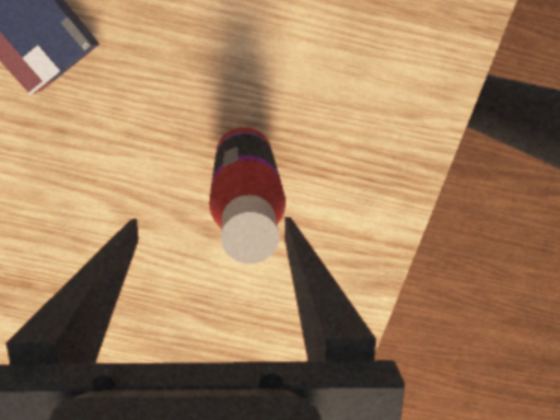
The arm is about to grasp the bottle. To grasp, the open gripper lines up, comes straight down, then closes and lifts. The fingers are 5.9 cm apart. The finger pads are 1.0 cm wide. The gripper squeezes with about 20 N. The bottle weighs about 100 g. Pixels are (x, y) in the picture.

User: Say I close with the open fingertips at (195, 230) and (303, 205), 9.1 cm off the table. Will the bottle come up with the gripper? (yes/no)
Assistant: yes
